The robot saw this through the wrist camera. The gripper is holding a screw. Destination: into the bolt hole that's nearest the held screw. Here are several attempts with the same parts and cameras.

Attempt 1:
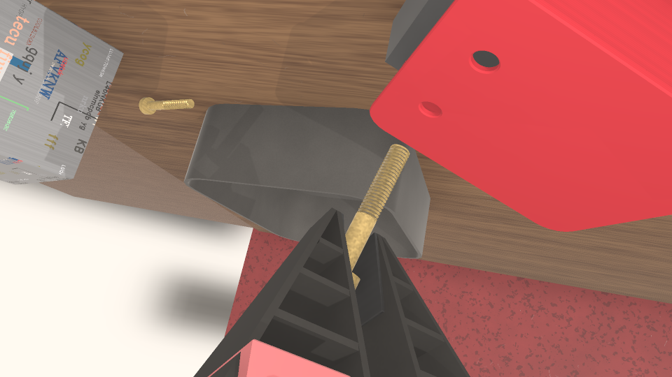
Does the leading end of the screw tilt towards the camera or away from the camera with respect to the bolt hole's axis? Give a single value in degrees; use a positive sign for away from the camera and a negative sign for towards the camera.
0

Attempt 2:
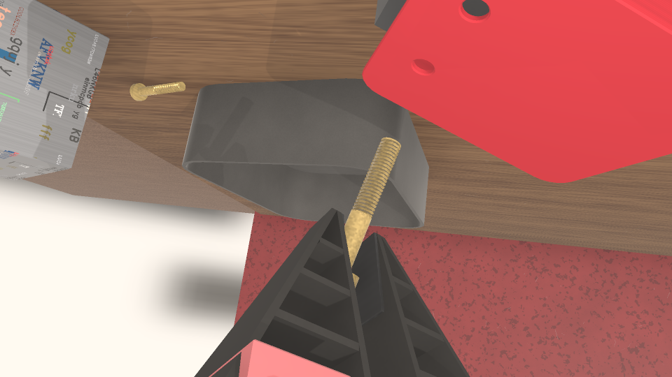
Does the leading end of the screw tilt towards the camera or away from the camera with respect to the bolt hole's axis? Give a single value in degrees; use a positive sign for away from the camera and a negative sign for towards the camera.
0

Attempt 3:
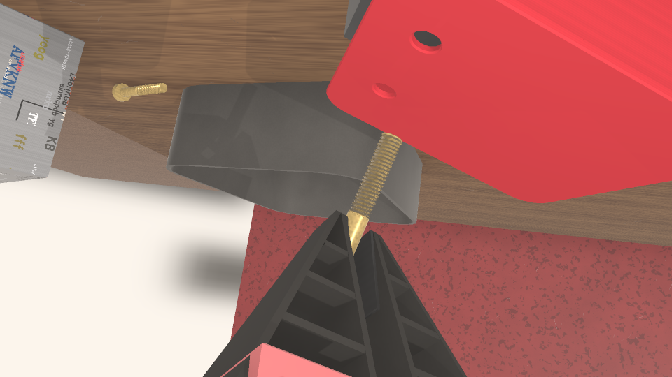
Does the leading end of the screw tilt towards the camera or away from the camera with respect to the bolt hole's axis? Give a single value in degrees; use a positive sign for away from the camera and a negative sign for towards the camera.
-9

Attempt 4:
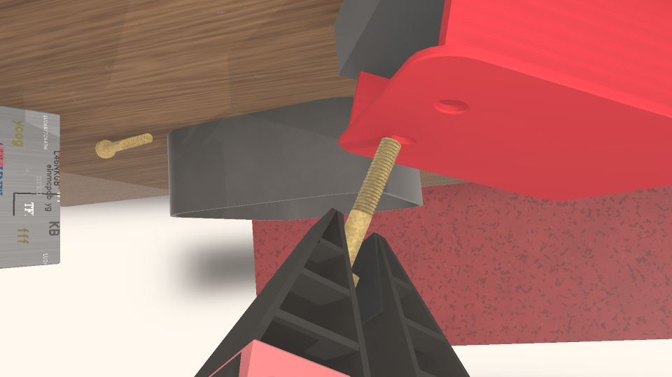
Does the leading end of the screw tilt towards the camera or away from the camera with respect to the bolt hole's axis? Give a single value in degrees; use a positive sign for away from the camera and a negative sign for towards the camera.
8
